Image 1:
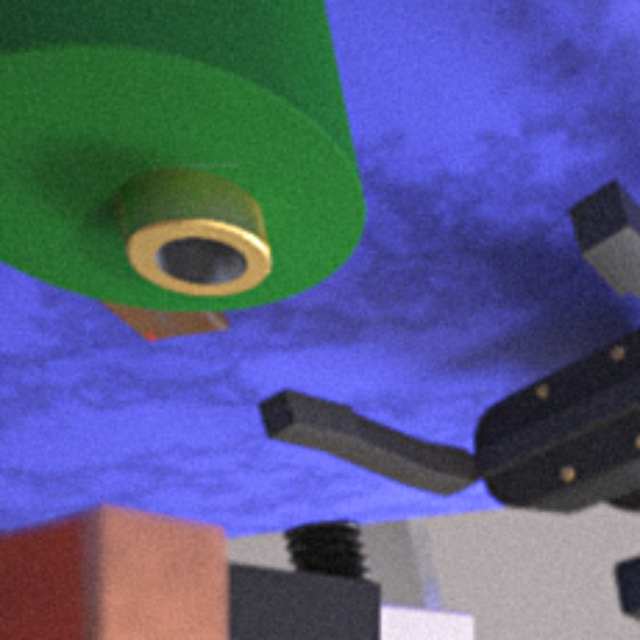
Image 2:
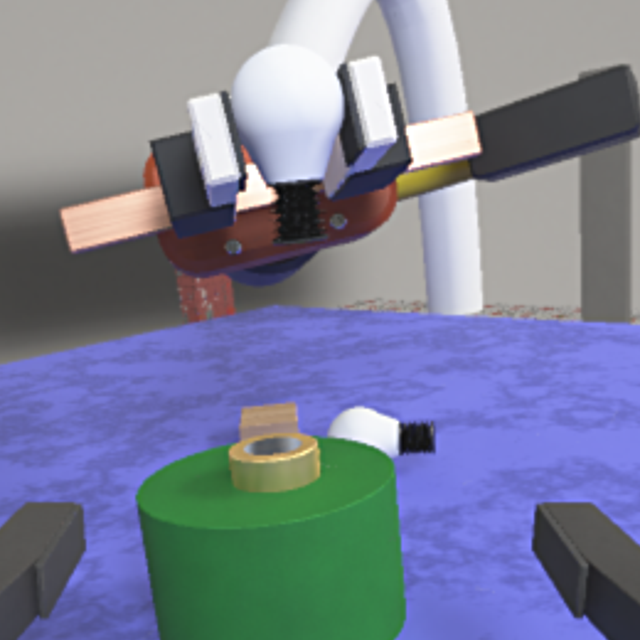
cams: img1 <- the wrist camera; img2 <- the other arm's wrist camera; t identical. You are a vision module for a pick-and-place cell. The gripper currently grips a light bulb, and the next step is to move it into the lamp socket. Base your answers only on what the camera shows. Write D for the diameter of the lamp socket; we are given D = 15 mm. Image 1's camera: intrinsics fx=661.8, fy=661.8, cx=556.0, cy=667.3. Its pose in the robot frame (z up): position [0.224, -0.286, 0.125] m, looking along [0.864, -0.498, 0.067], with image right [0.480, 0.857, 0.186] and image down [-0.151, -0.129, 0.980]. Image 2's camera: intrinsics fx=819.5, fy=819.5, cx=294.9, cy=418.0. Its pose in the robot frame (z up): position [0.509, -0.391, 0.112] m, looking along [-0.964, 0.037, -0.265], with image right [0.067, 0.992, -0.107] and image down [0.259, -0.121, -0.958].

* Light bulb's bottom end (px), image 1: (321, 528)
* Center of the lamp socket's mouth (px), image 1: (202, 262)
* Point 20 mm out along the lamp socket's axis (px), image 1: (227, 375)
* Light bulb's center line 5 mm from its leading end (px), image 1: (327, 555)
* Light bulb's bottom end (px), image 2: (300, 241)
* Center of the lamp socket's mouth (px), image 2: (272, 445)
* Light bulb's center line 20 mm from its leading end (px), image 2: (291, 154)
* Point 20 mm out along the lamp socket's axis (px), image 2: (263, 370)
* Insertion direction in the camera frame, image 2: [0.11, 0.96, 0.27]
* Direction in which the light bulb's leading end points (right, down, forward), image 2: [0.11, 0.96, 0.27]
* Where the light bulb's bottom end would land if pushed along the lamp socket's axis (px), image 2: (321, 443)
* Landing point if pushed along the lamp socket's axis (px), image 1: (260, 238)
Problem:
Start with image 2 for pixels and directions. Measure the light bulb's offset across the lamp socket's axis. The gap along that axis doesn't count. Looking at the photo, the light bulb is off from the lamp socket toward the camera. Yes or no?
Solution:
Yes
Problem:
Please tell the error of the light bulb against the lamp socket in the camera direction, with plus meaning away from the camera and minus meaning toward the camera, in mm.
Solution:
-2 mm
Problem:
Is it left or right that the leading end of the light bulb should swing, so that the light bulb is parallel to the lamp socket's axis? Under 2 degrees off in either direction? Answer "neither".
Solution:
neither
